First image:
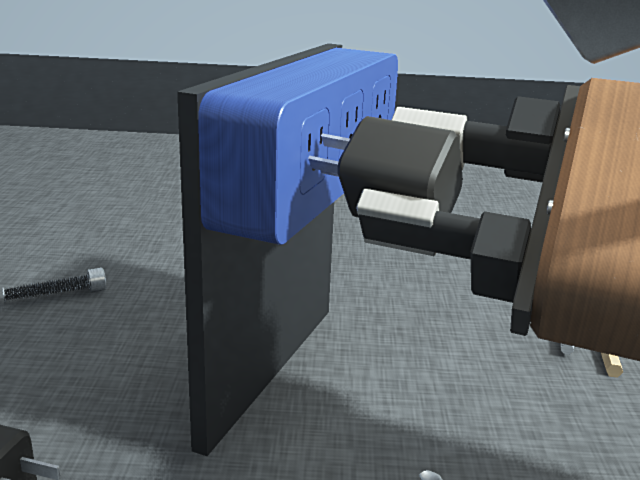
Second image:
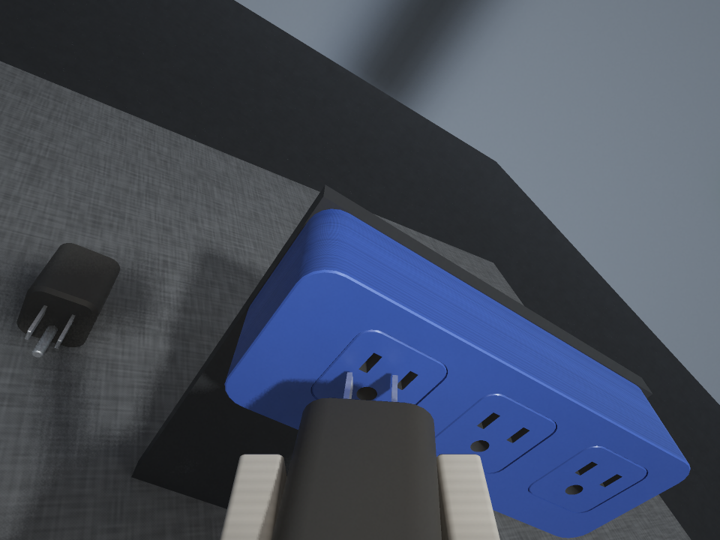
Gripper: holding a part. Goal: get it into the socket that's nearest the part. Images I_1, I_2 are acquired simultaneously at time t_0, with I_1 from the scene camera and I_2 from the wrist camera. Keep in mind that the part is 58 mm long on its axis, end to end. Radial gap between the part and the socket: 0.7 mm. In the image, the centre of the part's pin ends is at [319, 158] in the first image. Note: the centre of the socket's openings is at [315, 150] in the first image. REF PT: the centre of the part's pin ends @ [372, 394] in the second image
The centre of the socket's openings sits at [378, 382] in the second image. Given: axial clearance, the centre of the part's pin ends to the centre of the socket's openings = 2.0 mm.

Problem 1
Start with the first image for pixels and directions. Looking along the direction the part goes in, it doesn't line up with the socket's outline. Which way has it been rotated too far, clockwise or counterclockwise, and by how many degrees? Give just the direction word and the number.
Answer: counterclockwise 34

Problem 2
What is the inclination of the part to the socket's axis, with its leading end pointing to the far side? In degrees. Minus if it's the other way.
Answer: 5

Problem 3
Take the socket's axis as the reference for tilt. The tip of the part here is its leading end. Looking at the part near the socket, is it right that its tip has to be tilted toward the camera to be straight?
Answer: Yes

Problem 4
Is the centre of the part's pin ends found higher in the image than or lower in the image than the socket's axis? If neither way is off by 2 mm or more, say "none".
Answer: Lower

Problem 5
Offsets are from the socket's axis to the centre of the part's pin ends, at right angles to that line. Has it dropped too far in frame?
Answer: Yes

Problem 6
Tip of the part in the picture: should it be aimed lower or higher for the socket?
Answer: lower

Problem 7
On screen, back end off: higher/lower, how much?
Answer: Lower, 2°

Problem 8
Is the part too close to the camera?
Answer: No.
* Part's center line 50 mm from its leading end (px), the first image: [429, 181]
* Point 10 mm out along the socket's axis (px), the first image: [336, 154]
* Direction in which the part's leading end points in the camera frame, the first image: [-0.89, -0.22, 0.41]
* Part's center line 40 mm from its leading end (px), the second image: [360, 529]
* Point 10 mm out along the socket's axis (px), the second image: [379, 410]
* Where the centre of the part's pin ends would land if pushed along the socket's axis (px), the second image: [372, 388]
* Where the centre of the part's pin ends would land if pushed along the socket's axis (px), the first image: [314, 158]

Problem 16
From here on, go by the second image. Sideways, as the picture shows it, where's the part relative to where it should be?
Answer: Too far left

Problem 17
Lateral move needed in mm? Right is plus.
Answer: 1.9 mm
